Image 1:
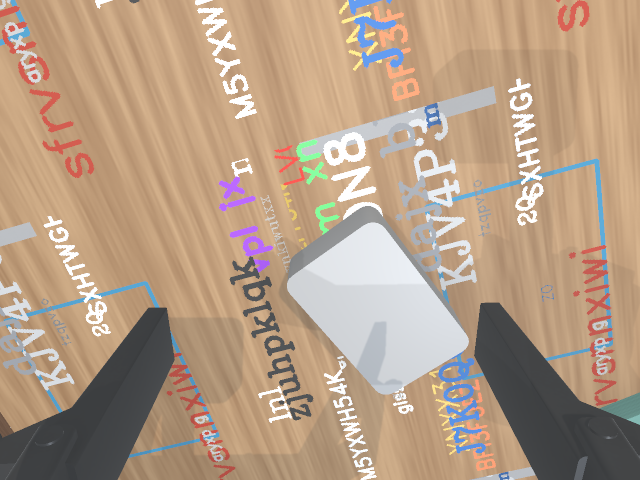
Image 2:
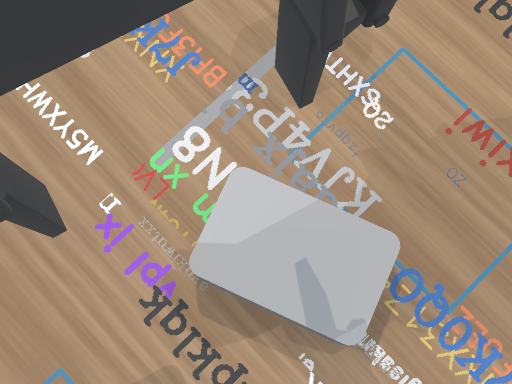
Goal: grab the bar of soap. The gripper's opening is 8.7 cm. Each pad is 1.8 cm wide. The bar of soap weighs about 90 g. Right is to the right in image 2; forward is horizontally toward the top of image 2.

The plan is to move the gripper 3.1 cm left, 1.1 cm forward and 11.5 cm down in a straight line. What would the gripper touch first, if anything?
The table
